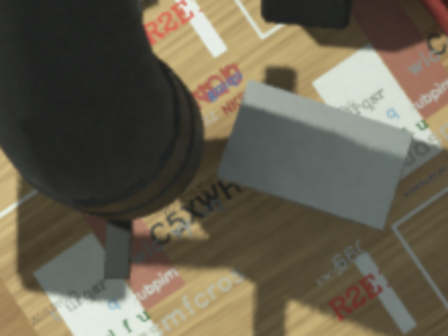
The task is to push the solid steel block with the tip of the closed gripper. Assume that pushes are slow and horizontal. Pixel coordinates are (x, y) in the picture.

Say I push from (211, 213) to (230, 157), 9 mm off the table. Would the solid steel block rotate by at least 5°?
Yes
